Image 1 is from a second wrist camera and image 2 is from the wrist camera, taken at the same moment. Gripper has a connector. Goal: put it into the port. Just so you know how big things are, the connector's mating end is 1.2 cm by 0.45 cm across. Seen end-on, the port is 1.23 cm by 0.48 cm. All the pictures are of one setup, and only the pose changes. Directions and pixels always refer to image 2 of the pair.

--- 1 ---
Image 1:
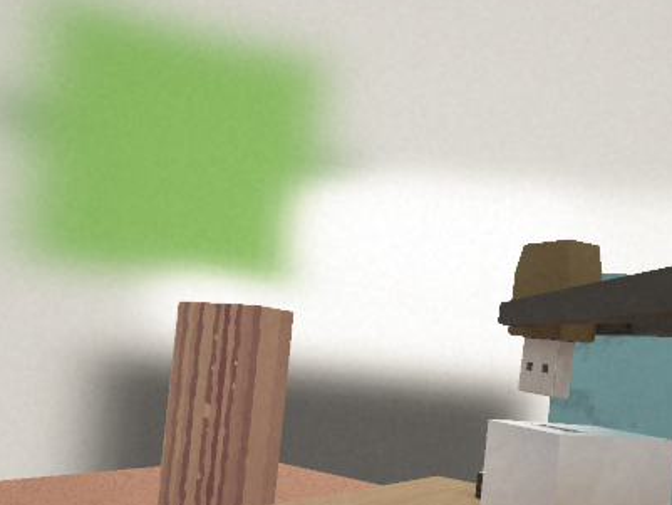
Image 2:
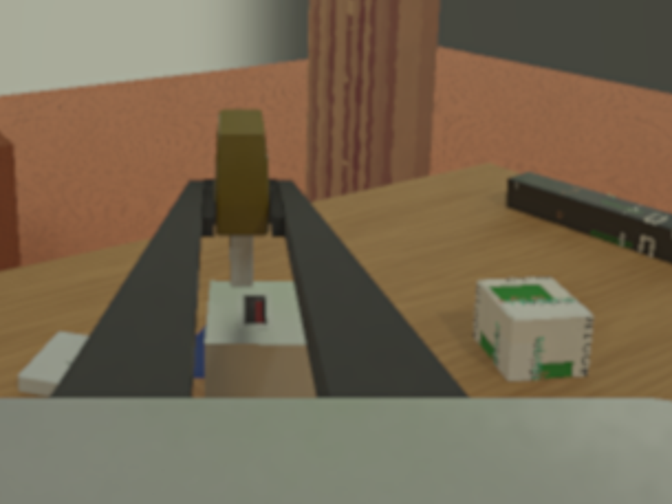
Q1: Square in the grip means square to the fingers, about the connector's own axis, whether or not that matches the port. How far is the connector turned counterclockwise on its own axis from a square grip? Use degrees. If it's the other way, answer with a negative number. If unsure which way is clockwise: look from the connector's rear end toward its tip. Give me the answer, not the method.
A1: -0.1
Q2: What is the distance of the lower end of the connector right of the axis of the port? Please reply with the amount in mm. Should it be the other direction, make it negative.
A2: -2.8
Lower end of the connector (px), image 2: [240, 272]
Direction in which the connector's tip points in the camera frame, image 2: [0.00, 0.97, 0.25]

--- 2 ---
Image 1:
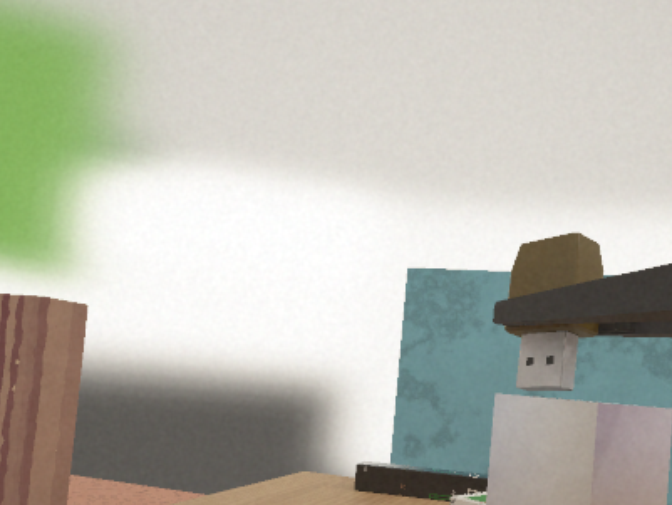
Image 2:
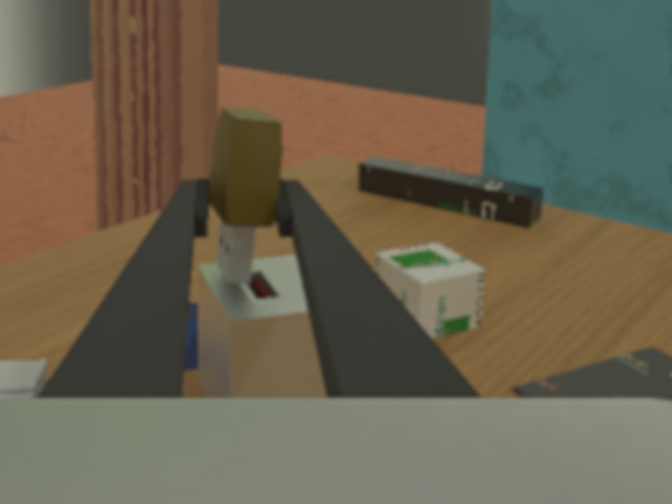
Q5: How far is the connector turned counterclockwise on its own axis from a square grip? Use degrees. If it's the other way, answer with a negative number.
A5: +12.1
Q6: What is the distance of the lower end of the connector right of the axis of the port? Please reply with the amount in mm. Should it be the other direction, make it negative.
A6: -5.4
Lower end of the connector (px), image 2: [232, 273]
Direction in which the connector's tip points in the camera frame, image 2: [-0.11, 0.99, 0.08]

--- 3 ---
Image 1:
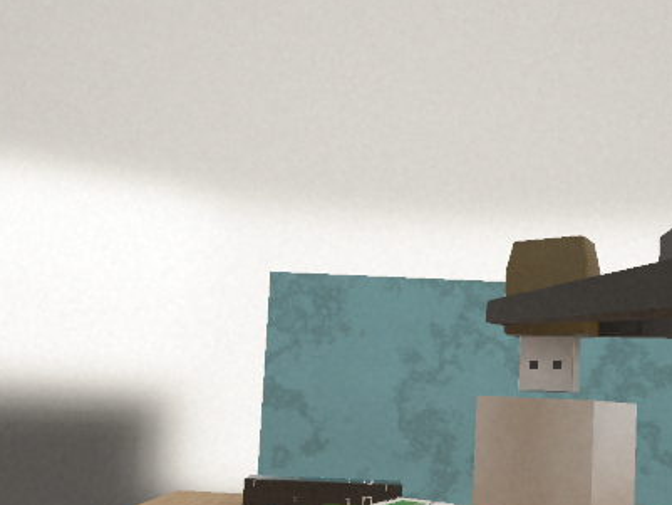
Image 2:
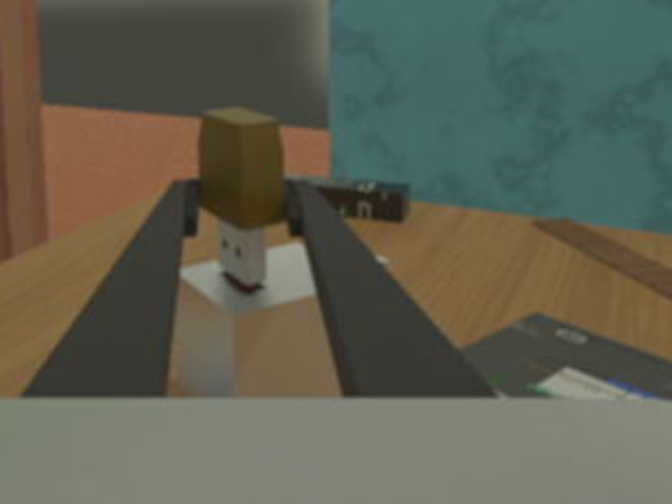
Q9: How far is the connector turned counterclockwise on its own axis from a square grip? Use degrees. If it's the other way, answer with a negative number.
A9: +28.7
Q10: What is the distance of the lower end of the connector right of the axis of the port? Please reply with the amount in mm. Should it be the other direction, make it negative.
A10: -0.1
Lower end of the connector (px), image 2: [241, 273]
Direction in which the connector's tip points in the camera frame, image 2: [0.02, 0.99, 0.14]
